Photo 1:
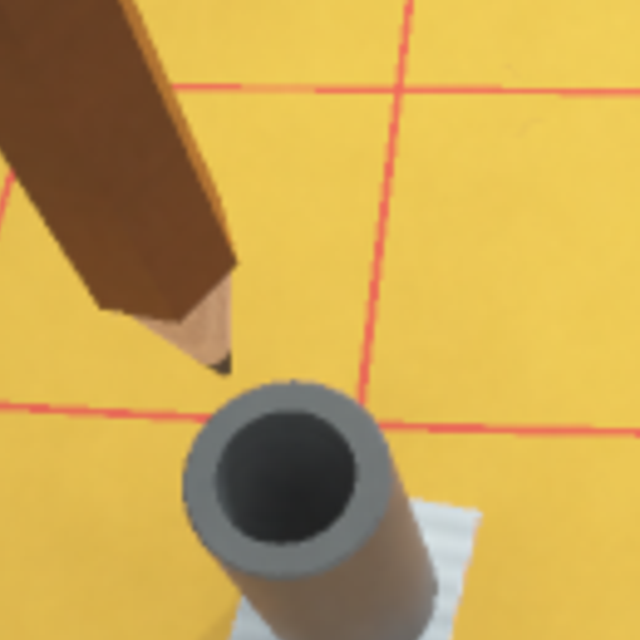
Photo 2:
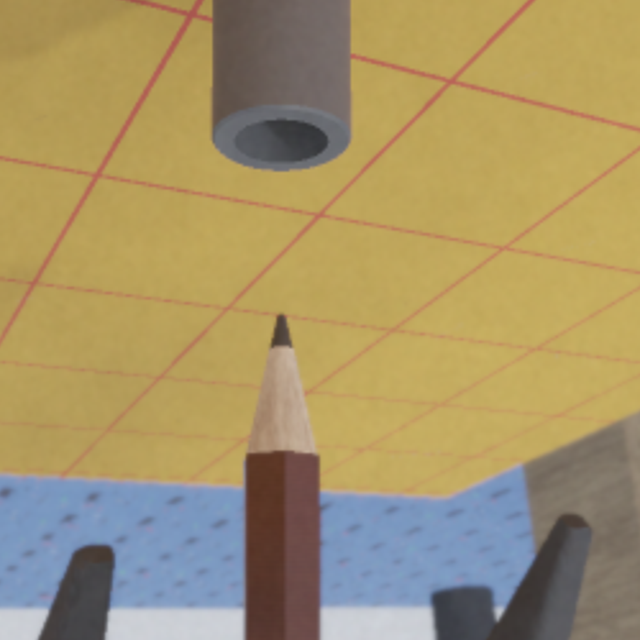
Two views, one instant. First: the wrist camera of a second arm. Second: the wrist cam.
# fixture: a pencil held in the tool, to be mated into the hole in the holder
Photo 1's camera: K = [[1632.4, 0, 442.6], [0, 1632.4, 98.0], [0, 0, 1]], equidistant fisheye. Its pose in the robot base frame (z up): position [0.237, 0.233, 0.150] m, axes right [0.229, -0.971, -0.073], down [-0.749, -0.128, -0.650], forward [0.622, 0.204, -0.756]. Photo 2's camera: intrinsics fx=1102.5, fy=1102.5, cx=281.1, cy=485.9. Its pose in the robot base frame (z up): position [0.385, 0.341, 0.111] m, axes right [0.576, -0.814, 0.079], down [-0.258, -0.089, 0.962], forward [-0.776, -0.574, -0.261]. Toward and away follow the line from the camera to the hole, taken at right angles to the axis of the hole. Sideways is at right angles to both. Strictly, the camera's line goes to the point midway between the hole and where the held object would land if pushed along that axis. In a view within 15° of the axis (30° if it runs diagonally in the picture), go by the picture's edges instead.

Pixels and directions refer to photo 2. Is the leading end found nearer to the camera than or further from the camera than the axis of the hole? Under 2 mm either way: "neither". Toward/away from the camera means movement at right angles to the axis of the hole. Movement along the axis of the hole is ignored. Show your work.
Photo 2: leading end at (281, 315), hole at (281, 142)
Photo 1: leading end at (224, 369), hole at (285, 476)
Let g be the gap along the axis, d the offset away from photo 2's camera, and s the offset to the right in photo 2
s ≈ 0.0 mm
In photo 2 it looks 19.8 mm out along the axis: 0.9 g + 0.44 d = 19.8
In photo 1 it looks 8.3 mm out along the axis: 0.39 g - 0.92 d - 0.11 s = 8.3
Solving: g = 21.9 mm, d = 0.3 mm
Final answer: neither
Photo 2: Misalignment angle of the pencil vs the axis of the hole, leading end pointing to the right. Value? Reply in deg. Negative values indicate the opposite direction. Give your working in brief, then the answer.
Leading end at (281, 315)
30 mm back along its center line: (281, 565)
If it were straight, that would be at (281, 565)
The difference has a component of 0.2 px to the right
At about 8.64 px/mm, that's 0.2 / 8.64 = 0.0 mm
Its rear end leans asin(0.0 / 30) = 0° that way
Final answer: 0
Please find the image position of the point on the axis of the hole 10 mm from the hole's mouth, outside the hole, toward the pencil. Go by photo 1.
(259, 431)
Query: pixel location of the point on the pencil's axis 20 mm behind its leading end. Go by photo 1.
(148, 230)
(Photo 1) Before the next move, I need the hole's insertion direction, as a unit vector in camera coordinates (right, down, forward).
[0.10, 0.54, 0.83]
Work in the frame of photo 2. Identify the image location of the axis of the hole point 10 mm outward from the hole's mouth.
(281, 219)
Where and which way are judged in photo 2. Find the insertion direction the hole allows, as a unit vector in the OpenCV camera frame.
[0.00, -0.99, 0.15]
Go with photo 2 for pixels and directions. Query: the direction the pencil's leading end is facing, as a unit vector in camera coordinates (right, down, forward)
[0.00, -0.99, 0.15]
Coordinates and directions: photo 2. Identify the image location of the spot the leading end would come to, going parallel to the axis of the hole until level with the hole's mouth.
(281, 142)
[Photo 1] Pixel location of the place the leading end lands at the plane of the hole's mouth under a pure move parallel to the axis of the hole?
(285, 478)
